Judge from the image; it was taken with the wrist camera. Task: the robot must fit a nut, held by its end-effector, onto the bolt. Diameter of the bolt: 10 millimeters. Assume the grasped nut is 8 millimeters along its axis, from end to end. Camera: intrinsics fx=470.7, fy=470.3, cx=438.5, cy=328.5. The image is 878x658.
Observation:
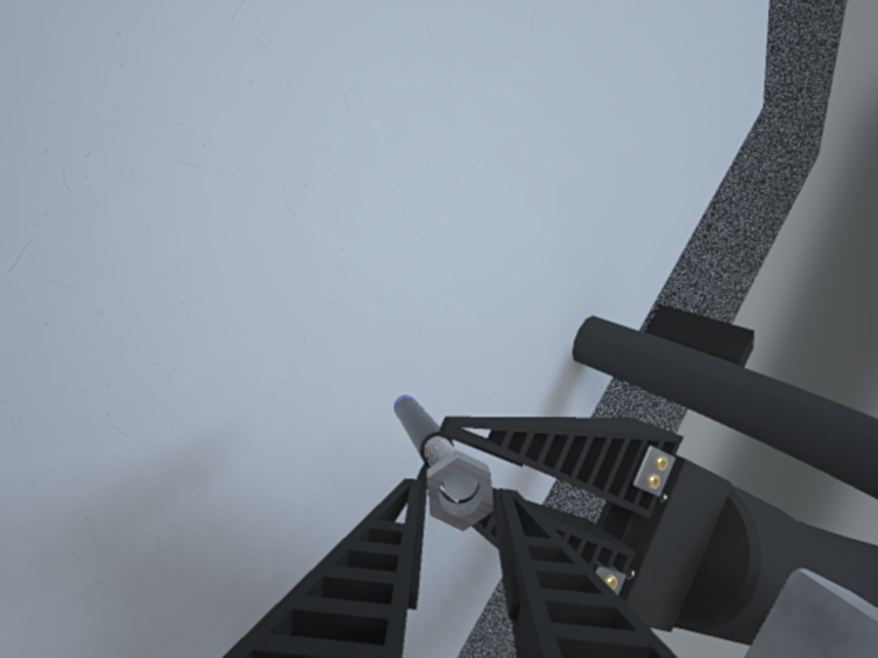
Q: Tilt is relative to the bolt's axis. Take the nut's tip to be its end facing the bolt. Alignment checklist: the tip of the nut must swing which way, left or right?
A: left
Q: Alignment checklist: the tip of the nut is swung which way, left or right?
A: right
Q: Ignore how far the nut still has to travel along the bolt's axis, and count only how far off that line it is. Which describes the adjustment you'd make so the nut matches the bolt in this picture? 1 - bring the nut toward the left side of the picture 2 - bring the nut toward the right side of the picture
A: 2
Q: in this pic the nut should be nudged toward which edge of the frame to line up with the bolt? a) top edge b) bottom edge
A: b
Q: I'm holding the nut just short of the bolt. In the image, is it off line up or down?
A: up
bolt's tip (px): [461, 482]
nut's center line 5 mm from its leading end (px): [459, 489]
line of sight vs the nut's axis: 17°
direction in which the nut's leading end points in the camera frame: [0.00, 0.02, 1.00]
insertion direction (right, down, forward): [-0.20, -0.01, 0.98]
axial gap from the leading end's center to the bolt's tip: 4 mm
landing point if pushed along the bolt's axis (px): [455, 478]
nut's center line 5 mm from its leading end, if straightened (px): [463, 490]
